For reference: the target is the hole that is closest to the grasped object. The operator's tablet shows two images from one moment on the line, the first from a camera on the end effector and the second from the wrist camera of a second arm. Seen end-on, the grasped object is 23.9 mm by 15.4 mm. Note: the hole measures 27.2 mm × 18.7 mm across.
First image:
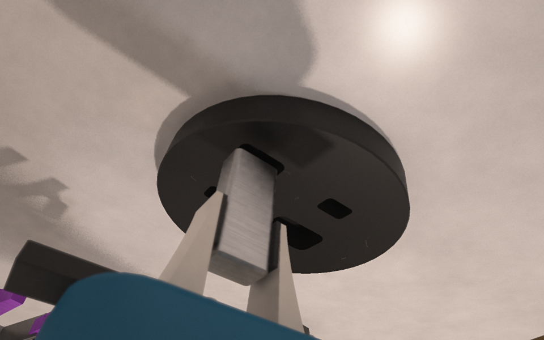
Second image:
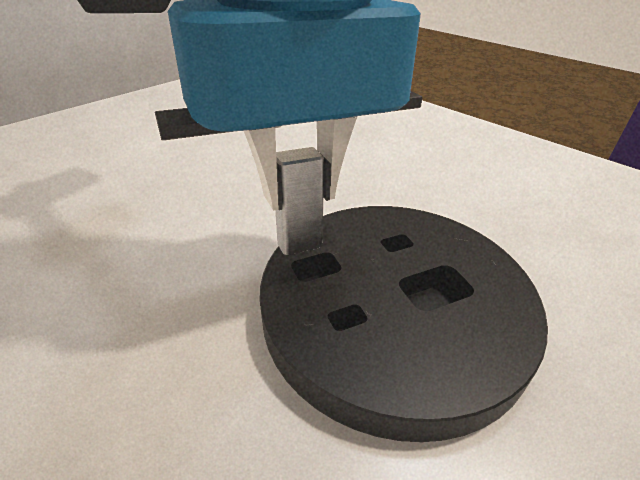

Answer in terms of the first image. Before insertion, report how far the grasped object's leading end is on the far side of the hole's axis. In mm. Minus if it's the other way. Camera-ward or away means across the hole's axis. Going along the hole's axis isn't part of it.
-10

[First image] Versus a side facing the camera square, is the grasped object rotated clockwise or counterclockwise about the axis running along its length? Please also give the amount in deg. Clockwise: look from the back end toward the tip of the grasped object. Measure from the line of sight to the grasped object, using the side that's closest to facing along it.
Clockwise, 27.4 degrees

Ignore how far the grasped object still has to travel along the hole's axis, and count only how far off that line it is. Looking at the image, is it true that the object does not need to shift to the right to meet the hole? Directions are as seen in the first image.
No

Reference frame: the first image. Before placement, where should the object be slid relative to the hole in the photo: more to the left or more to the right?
It should be slid more to the right.

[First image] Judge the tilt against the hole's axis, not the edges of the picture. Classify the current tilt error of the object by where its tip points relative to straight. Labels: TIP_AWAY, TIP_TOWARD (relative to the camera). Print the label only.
TIP_AWAY

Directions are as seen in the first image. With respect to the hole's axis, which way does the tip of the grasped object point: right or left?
Left

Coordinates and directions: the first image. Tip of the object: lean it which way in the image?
Right
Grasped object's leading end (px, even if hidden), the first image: [250, 165]
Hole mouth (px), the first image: [257, 163]
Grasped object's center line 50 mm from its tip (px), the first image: [234, 257]
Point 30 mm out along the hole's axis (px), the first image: [245, 209]
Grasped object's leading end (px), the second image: [300, 245]
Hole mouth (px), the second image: [316, 266]
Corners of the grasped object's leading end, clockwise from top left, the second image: [278, 243], [313, 235], [321, 247], [285, 255]
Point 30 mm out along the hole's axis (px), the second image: [316, 226]
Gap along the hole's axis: 12 mm
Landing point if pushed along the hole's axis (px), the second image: [300, 260]
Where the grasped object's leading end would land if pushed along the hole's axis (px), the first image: [254, 148]
